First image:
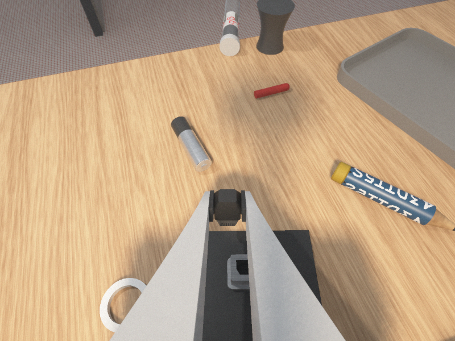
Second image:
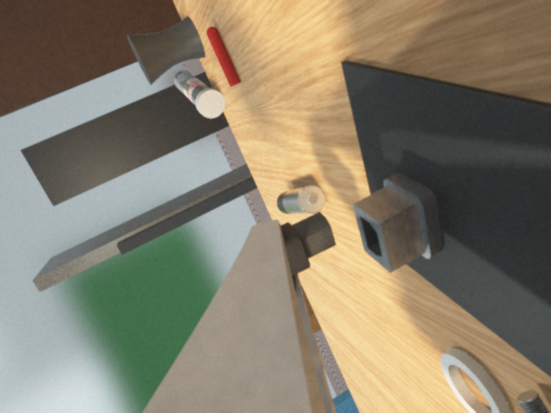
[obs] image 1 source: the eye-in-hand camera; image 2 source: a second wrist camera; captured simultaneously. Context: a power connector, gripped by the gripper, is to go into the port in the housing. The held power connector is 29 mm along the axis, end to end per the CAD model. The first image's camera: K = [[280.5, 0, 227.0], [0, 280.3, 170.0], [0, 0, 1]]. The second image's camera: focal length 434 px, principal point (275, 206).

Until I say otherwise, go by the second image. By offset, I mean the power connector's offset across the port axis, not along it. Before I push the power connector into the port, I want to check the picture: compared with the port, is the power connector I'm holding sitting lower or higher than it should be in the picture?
higher
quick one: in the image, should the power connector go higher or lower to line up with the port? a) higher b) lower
b
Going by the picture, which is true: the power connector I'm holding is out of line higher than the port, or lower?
higher
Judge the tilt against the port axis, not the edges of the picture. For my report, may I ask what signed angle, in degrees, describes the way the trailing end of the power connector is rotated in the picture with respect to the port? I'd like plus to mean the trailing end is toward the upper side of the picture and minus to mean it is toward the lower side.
+3°
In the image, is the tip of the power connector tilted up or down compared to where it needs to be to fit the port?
down
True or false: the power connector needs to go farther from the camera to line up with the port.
False
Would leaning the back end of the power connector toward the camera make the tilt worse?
No
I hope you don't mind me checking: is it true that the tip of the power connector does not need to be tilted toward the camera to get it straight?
Yes
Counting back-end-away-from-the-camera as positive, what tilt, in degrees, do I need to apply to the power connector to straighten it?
-3 degrees
